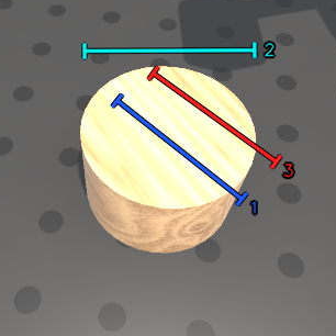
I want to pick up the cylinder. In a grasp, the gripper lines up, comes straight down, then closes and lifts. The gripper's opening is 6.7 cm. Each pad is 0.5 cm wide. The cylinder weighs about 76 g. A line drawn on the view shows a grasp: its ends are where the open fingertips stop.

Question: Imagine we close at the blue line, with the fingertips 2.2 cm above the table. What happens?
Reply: It's held firmly, and lifts cleanly.
